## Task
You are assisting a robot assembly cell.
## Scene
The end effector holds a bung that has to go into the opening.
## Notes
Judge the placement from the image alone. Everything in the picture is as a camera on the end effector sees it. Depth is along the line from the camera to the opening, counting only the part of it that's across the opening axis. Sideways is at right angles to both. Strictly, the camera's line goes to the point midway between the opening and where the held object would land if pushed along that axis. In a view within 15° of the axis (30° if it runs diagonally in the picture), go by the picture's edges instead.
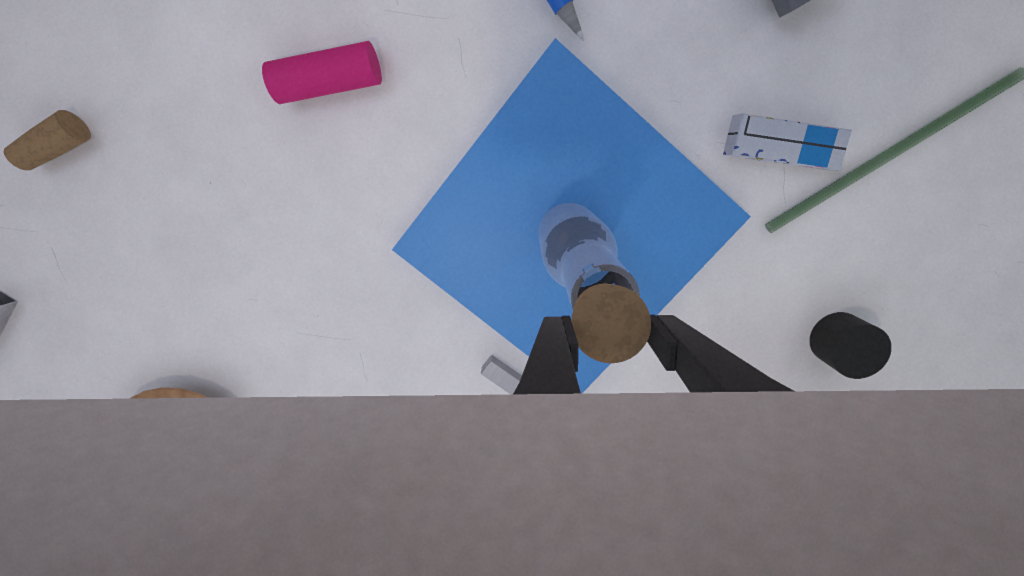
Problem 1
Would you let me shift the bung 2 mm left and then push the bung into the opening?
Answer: No. That move goes the wrong way. Tilt the bung's tail end 13 degrees away from the camera, pivoting on its tip. Move the bung 2 mm right. Then guide it straight in.
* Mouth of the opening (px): [605, 298]
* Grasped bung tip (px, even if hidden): [600, 309]
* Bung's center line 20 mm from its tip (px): [606, 317]
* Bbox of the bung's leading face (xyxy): [576, 285, 625, 332]
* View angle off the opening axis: 19 degrees
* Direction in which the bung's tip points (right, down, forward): [0.11, -0.05, 0.99]
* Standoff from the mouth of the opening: 6 mm
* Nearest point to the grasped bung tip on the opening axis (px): [609, 305]
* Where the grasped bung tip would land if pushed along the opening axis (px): [597, 302]
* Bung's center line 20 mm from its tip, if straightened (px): [614, 336]
